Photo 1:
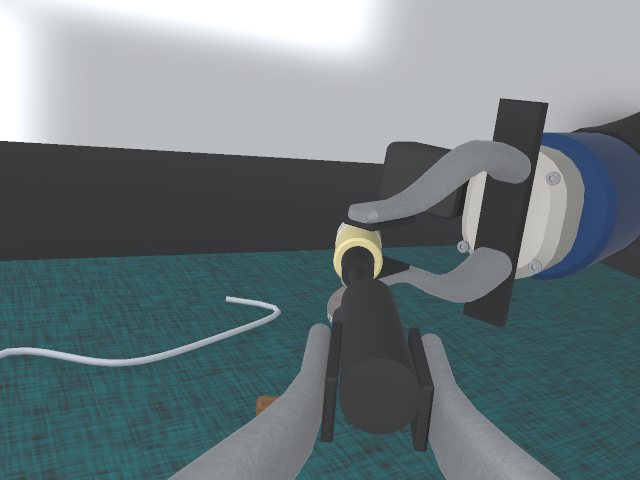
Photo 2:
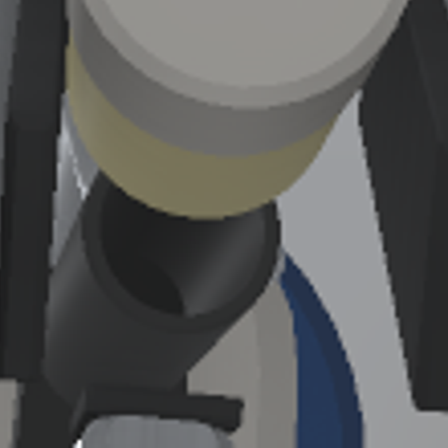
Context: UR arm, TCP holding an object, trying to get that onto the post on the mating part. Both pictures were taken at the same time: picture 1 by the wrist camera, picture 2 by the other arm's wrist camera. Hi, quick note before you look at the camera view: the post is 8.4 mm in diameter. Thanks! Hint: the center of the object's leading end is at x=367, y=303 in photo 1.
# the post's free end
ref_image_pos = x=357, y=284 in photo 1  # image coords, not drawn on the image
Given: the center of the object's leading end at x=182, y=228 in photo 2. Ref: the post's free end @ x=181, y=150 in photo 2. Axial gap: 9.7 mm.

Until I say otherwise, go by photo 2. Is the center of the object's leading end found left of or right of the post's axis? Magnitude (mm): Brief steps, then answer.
Leading end at x=182, y=228, post at x=181, y=150
Gap along the axis ≈ 9.7 mm
Pushed straight on, it lands at x=192, y=198
Its miss has a component of 9.3 px right
Scale that way ≈ 19.18 px/mm
Offset = 9.3 / 19.18 = 0.5 mm
Final answer: Right, 0.5 mm
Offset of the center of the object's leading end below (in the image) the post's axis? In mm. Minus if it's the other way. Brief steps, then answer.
Leading end at x=182, y=228, post at x=181, y=150
Gap along the axis ≈ 9.7 mm
Pushed straight on, it lands at x=192, y=198
Its miss has a component of 47.1 px down in the image
Scale that way ≈ 19.71 px/mm
Offset = 47.1 / 19.71 = 2.4 mm
Final answer: 2.4
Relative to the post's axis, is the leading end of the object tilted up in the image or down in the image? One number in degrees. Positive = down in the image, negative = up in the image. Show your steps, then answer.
Leading end at x=182, y=228
30 mm back along its center line: x=128, y=308
If it were straight, that would be at x=158, y=300
The difference has a component of 8.2 px down in the image
At about 15.75 px/mm, that's 8.2 / 15.75 = 0.5 mm
Its tail end leans asin(0.5 / 30) = 1° that way, so its leading end points up in the image
Final answer: -1
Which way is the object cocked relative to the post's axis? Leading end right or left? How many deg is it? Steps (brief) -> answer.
Leading end at x=182, y=228
30 mm back along its center line: x=128, y=308
If it were straight, that would be at x=158, y=300
The difference has a component of 29.7 px left
At about 14.97 px/mm, that's 29.7 / 14.97 = 2.0 mm
Its tail end leans asin(2.0 / 30) = 4° that way, so its leading end points right
Final answer: Right, 4 degrees
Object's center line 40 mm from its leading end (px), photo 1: x=379, y=389
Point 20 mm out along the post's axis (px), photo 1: x=356, y=318
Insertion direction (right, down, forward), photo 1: [0.07, -0.25, 0.96]
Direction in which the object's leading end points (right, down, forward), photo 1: [0.04, -0.19, 0.98]
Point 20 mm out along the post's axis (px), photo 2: x=163, y=214
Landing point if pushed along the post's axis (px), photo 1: x=367, y=288
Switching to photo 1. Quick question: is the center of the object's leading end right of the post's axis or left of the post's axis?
Right
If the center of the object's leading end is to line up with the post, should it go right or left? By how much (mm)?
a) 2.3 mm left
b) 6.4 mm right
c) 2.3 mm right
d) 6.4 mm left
a
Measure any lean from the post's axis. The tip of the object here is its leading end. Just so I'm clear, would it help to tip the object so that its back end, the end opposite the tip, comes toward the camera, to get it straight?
No
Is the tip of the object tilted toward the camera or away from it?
away
